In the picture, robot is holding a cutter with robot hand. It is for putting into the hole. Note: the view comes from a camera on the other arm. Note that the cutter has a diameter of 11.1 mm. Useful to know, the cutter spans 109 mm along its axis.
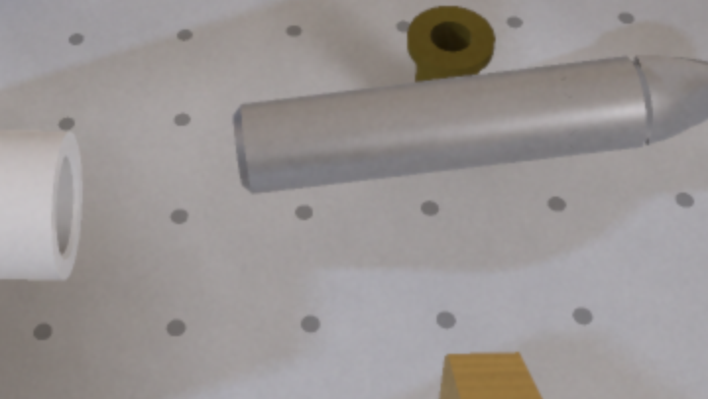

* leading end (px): [238, 149]
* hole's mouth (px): [67, 205]
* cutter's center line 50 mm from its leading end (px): [648, 99]
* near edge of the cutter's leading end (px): [235, 149]
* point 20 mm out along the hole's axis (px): [236, 209]
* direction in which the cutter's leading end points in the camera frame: [-0.99, 0.13, 0.06]
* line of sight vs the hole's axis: 78°
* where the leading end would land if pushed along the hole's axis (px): [81, 147]
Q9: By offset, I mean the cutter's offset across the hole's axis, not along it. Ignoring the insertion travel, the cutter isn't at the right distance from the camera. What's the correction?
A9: Bring it closer to the camera.
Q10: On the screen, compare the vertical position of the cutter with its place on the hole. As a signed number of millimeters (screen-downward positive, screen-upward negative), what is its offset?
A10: -7.0 mm
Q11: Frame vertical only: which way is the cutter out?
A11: Toward the top
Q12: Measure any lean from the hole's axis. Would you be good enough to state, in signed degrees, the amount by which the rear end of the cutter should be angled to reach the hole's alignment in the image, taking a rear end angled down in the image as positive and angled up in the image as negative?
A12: +8°
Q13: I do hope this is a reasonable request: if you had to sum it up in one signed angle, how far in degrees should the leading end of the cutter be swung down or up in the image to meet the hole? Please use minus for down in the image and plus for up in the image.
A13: +8°
